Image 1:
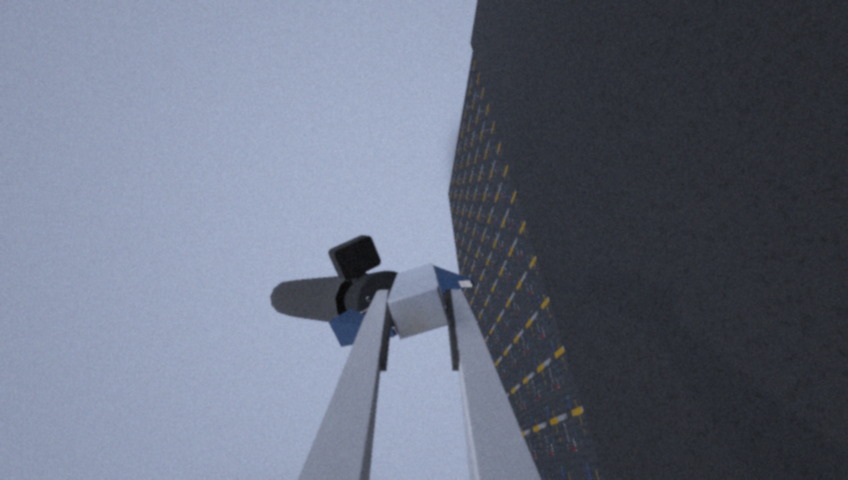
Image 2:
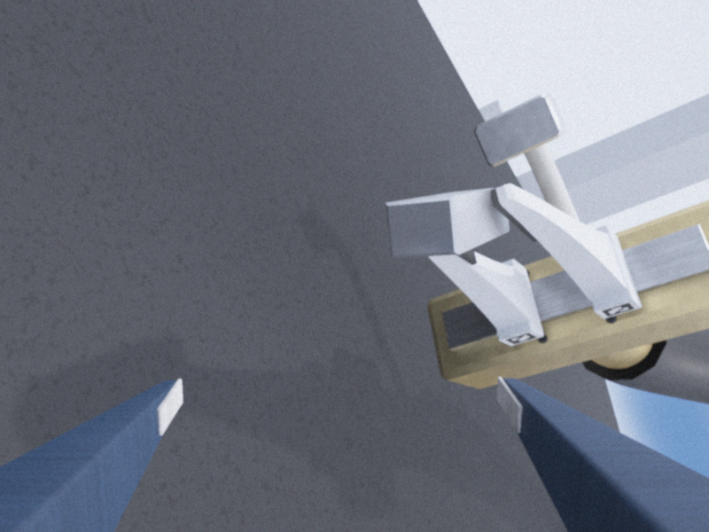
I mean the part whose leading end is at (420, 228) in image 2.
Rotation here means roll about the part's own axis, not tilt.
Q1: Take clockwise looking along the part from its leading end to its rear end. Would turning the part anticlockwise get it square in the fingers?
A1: yes
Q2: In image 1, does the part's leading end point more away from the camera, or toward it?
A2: away
